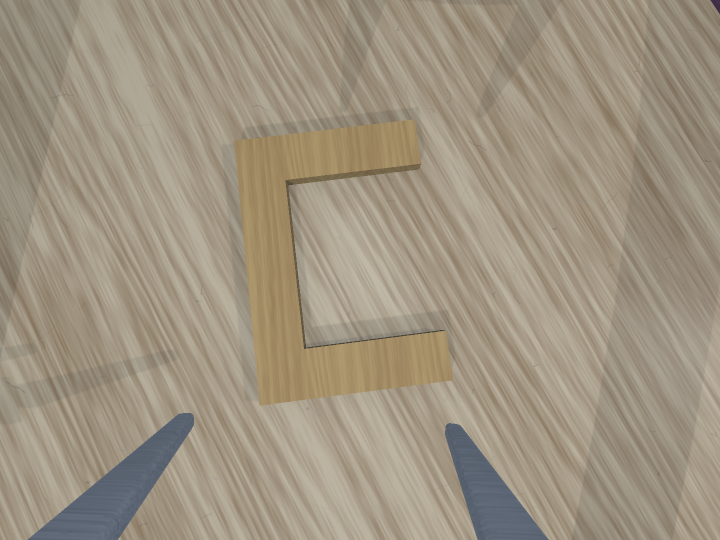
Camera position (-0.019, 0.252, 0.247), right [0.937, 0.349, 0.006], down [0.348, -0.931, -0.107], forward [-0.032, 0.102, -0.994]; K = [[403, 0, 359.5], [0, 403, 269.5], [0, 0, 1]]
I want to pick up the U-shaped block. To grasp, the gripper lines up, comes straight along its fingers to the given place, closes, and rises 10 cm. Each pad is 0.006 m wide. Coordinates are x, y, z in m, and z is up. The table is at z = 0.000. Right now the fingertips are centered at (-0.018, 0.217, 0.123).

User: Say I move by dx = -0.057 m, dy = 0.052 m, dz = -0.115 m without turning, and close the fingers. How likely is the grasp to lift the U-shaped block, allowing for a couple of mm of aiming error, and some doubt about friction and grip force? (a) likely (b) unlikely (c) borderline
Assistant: c

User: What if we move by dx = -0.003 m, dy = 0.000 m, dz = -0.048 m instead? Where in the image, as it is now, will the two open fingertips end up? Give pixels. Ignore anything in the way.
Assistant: (233, 386) and (413, 394)

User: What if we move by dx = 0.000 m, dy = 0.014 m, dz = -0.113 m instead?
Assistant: (282, 345) and (411, 350)

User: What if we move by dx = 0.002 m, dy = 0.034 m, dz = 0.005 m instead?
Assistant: (237, 315) and (493, 325)

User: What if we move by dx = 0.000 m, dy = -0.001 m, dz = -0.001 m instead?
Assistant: (193, 423) and (442, 433)

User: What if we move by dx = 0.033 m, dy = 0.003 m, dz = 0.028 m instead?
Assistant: (285, 489) and (614, 502)

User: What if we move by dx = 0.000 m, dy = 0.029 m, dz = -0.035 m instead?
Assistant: (258, 325) and (450, 333)

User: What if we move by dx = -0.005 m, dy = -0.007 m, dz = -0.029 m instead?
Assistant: (206, 413) and (410, 421)
